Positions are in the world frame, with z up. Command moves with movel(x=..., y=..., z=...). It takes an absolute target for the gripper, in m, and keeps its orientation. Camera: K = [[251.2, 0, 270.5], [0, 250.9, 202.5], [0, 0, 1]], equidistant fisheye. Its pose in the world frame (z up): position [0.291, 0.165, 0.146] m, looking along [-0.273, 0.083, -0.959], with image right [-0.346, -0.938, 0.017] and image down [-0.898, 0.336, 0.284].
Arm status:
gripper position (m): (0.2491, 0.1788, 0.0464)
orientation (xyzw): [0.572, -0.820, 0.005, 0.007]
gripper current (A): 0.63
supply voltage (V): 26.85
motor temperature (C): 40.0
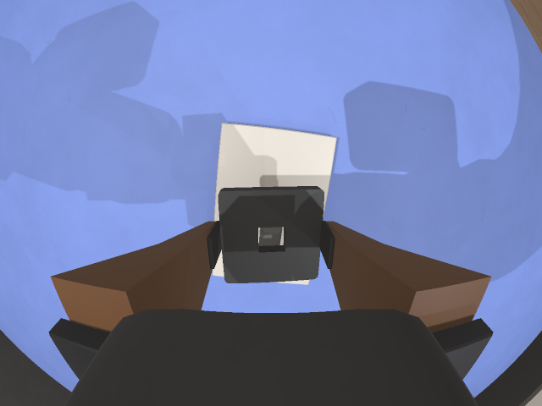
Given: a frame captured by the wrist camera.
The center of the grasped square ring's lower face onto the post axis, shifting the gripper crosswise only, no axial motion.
movel(x=0.2450, y=0.1804, z=0.0464)

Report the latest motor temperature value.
40.0 C
